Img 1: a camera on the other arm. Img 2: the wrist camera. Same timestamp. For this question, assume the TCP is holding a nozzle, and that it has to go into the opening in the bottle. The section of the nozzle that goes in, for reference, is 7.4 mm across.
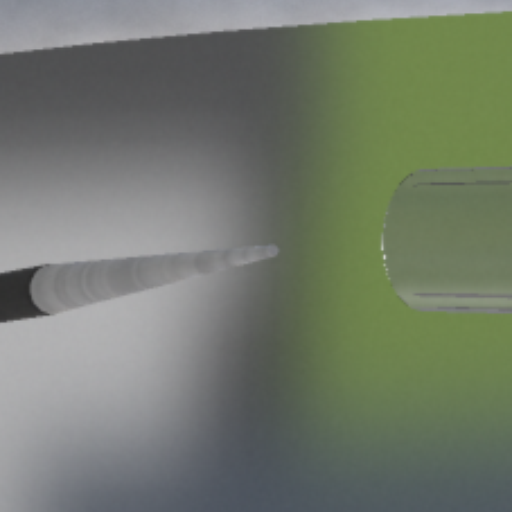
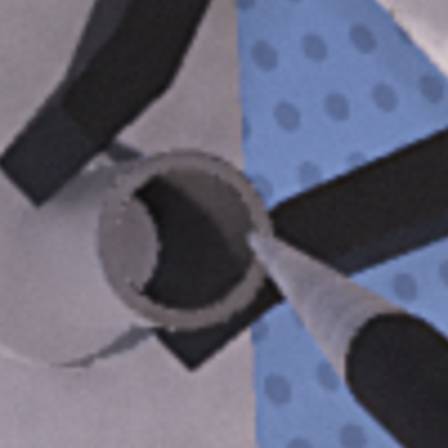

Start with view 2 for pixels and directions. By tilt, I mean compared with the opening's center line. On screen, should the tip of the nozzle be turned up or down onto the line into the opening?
down
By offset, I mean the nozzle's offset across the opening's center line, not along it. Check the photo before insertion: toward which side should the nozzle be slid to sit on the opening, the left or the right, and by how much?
The left, 2 mm
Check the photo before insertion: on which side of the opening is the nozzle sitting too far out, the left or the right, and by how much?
The right, 2 mm
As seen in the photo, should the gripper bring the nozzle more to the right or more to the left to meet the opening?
It should bring it more to the left.
